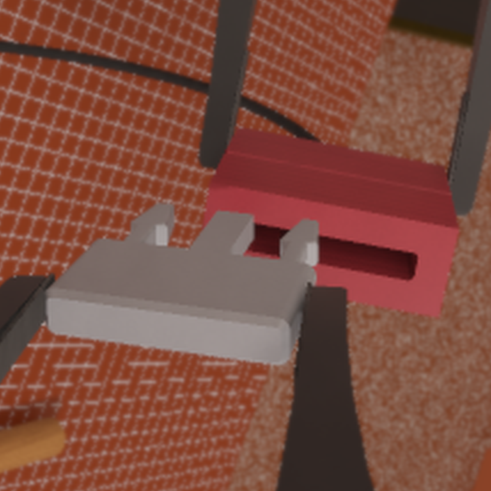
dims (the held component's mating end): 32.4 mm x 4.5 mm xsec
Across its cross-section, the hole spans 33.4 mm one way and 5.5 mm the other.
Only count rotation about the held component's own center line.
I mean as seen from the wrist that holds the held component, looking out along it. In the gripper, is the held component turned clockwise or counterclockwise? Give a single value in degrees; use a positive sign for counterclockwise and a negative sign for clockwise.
-1
